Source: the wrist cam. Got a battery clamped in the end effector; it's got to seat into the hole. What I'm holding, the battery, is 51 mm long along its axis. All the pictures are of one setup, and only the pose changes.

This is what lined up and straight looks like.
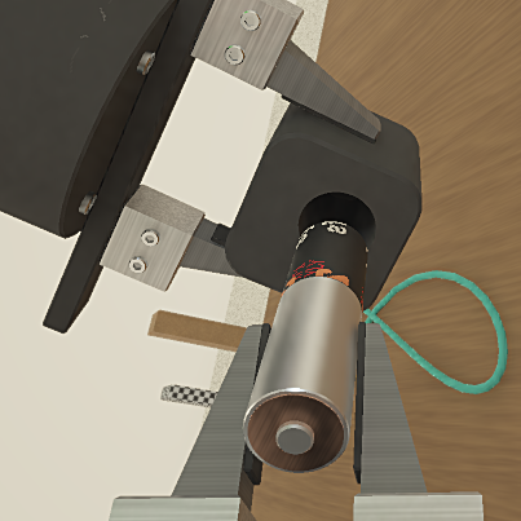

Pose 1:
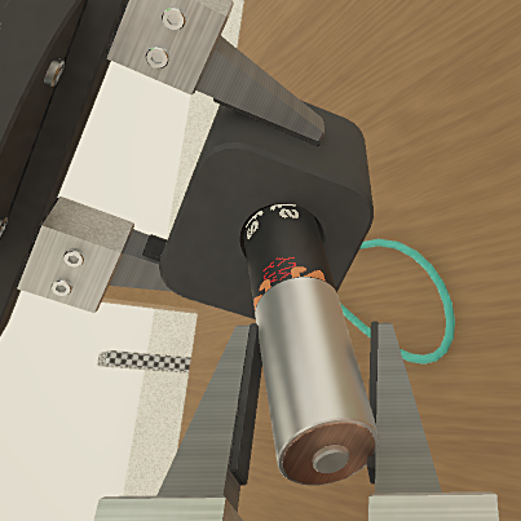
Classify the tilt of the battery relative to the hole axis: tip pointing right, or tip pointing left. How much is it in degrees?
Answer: left, 11.3 degrees
